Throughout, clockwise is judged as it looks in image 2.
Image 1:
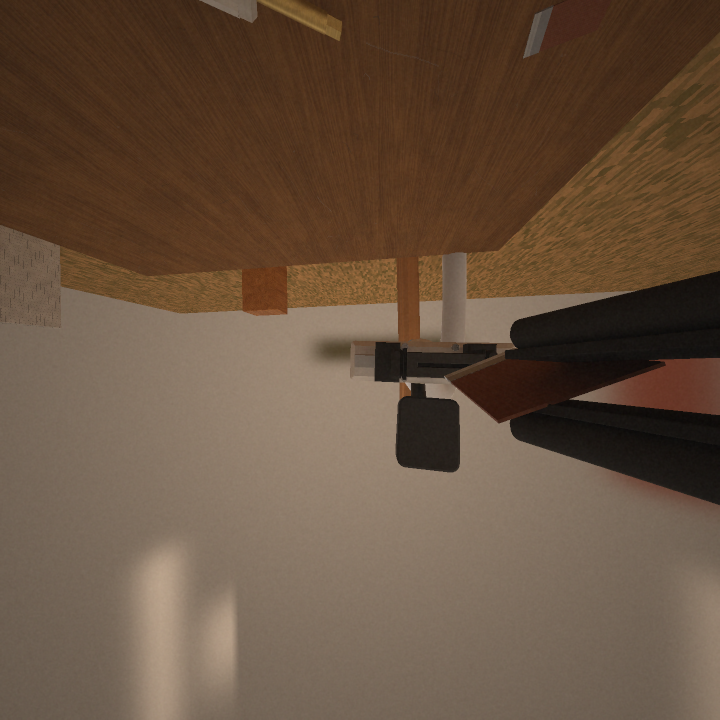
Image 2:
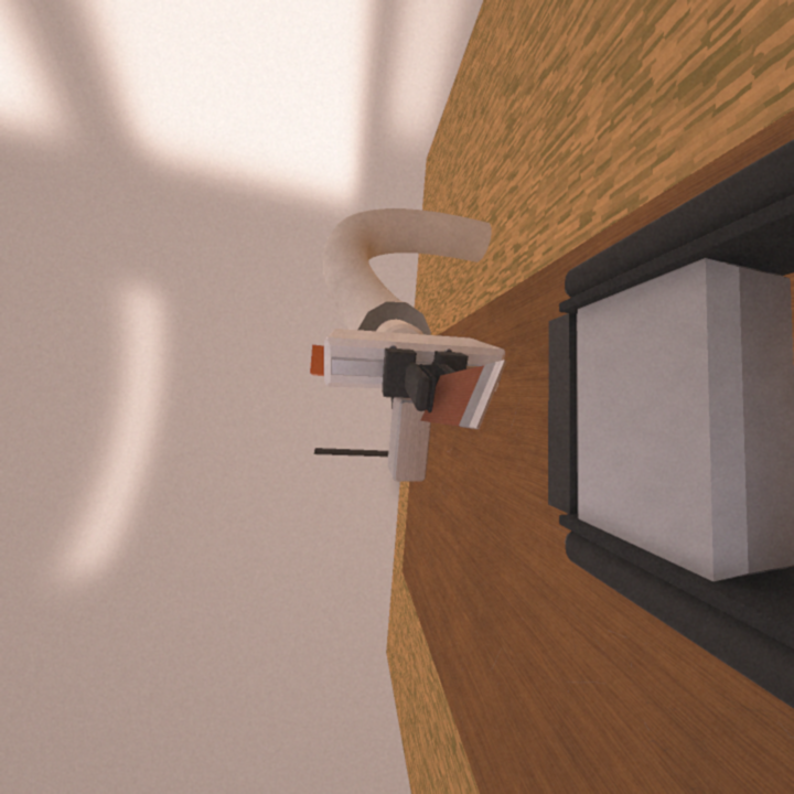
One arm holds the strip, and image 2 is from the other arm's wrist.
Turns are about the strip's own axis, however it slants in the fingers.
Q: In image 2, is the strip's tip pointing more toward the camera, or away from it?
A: Toward

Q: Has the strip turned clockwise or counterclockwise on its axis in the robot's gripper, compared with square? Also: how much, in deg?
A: Clockwise, 25.2°

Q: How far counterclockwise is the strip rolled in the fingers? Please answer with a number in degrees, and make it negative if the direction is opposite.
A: -25.2
